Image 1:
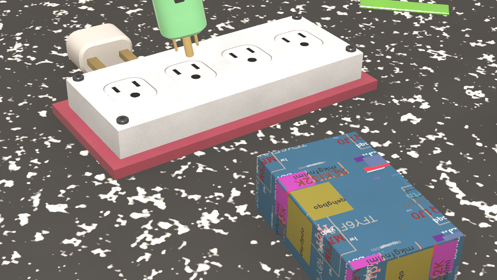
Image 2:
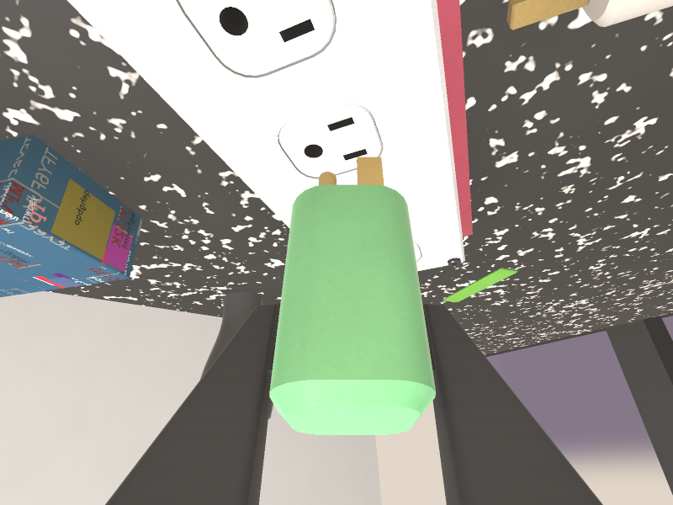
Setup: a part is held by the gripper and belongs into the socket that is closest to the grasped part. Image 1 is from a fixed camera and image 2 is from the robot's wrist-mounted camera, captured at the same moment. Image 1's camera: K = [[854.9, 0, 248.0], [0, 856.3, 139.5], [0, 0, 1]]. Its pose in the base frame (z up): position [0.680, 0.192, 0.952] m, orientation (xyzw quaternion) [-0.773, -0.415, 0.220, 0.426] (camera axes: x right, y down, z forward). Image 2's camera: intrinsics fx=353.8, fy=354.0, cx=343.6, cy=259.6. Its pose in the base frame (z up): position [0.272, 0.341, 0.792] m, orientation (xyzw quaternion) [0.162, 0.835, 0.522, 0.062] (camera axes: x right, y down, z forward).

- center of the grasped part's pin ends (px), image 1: (188, 50)
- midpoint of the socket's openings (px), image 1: (190, 72)
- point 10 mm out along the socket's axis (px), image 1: (190, 57)
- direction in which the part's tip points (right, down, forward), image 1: [0.14, 0.77, 0.62]
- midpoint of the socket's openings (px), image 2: (331, 145)
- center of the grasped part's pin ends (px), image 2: (349, 177)
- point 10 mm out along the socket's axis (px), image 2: (333, 172)
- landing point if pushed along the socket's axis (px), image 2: (346, 143)
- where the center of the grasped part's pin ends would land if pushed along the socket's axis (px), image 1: (188, 69)

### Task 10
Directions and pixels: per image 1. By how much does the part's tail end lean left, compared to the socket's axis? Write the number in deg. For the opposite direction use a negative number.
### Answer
+9.4

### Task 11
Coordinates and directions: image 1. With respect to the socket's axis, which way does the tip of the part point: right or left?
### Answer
right

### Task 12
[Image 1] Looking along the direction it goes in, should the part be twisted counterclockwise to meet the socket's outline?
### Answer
Yes.

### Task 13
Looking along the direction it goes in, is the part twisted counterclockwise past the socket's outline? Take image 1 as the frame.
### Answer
No.

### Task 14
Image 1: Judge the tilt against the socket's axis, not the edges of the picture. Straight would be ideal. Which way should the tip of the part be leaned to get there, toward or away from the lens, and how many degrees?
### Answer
Toward the lens, 5.6°

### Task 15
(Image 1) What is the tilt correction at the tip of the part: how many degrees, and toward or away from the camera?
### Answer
5.6° toward the camera

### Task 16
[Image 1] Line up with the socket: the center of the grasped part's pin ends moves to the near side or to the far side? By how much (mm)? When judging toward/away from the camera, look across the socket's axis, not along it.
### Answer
near side, 4 mm

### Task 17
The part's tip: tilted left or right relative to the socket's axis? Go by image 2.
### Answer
right

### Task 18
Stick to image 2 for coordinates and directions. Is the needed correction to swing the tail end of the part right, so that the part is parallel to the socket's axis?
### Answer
yes

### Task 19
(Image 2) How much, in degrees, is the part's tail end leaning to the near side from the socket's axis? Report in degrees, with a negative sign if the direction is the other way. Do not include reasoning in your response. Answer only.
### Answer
+10.4

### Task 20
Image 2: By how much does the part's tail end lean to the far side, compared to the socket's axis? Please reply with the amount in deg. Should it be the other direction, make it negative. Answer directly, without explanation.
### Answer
-10.4
